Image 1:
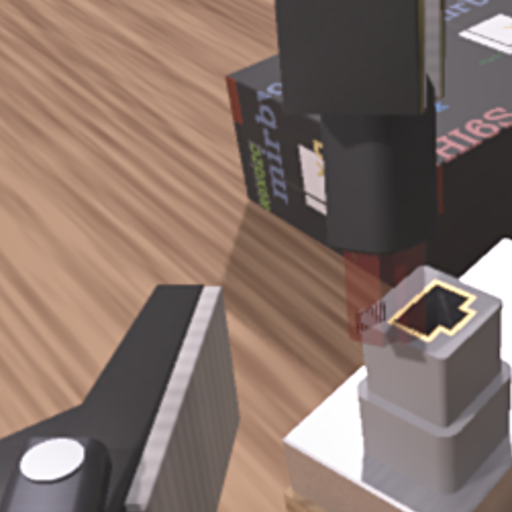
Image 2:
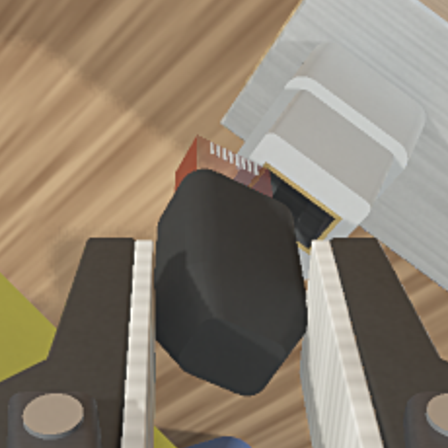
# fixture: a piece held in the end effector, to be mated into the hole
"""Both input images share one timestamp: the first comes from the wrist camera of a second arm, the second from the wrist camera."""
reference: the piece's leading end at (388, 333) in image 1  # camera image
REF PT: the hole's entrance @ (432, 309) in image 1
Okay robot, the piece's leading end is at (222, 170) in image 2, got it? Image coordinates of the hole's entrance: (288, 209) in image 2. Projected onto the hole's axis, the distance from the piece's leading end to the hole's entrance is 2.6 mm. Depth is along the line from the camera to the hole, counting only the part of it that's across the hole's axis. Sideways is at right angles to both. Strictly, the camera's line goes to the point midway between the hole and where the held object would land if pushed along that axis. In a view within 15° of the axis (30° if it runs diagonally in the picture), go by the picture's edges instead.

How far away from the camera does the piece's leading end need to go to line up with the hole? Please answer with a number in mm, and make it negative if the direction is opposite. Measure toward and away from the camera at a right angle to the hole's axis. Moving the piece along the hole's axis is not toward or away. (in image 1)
8
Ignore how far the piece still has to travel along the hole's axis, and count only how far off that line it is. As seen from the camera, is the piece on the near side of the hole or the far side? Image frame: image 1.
near
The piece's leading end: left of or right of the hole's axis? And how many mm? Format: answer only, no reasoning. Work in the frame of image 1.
Left, 7 mm
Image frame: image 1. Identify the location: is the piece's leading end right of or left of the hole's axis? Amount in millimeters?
Left, 7 mm
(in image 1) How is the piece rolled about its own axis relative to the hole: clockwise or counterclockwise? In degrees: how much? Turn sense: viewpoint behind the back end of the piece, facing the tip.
Counterclockwise, 2°
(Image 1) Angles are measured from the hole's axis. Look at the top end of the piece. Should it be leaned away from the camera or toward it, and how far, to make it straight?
Toward the camera, 22 degrees
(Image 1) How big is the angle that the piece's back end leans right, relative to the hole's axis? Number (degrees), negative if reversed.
1
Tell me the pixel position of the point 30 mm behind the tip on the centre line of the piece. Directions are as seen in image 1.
(380, 142)
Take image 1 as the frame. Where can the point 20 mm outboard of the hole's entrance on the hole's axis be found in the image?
(428, 209)
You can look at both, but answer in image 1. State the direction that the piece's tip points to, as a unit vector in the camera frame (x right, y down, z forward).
[0.03, 0.95, 0.33]
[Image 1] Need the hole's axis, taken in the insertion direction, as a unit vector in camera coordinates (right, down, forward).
[0.04, 0.76, 0.65]
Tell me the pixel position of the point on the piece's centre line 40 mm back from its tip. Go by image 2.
(230, 339)
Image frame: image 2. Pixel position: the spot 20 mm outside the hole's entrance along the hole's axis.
(243, 283)
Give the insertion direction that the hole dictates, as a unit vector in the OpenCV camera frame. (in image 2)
[0.38, -0.53, 0.75]
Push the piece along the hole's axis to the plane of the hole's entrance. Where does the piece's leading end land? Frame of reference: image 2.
(228, 162)
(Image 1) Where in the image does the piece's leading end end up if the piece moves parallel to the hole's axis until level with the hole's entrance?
(389, 346)
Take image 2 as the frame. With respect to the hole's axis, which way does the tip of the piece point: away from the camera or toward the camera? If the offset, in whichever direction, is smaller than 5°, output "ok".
Away
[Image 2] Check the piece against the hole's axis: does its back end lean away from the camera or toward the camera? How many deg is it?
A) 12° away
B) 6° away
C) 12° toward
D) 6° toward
C
